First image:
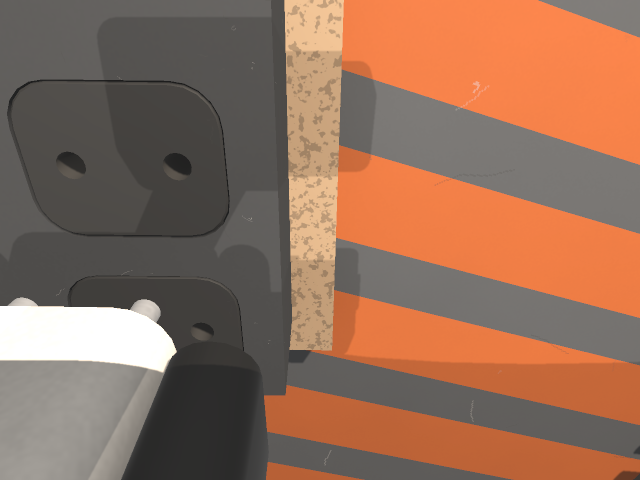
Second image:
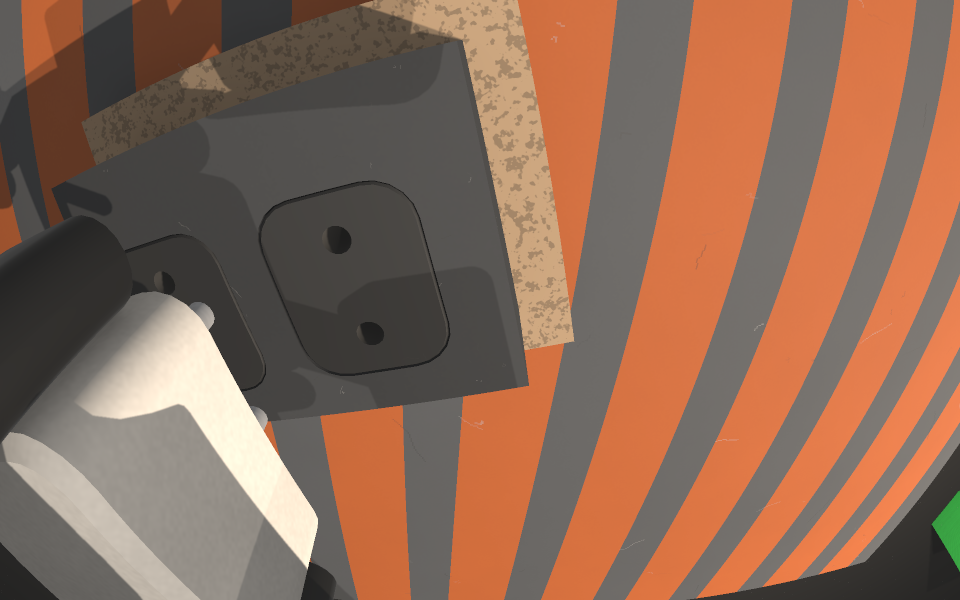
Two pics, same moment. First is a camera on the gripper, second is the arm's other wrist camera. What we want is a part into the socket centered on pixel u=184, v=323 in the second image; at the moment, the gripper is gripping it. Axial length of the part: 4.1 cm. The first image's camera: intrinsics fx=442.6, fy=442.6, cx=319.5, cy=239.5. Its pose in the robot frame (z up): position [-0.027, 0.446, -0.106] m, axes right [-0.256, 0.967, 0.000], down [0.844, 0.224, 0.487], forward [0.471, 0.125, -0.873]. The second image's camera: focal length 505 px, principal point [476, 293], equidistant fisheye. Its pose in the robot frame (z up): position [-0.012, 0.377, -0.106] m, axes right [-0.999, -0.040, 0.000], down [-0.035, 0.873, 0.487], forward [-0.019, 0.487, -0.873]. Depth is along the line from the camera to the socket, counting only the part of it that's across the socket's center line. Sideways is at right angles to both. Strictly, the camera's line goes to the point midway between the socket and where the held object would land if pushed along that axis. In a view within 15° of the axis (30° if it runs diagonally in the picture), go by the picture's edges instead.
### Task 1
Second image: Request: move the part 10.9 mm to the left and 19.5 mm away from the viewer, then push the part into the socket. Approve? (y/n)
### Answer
No. Swing the part's back end 2° away from the viewer, pivoting on its leading end. Then make that move, and slide it straight in.
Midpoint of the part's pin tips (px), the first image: [87, 308]
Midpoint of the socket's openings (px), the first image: [159, 331]
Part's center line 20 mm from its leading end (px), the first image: [3, 410]
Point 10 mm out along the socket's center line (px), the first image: [143, 364]
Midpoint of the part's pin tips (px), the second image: [229, 366]
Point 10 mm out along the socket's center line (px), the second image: [161, 352]
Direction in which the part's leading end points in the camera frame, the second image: [-0.02, -0.46, 0.89]
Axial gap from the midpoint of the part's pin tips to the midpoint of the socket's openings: 20.4 mm
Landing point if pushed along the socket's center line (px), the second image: [272, 299]
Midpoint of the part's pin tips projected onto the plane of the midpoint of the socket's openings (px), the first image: [135, 243]
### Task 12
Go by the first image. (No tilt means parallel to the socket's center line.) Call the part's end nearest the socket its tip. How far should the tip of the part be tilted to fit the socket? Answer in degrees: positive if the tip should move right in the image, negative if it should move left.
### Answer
-2°
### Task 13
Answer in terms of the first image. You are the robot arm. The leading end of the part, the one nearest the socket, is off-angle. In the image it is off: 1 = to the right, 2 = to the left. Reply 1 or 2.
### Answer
1
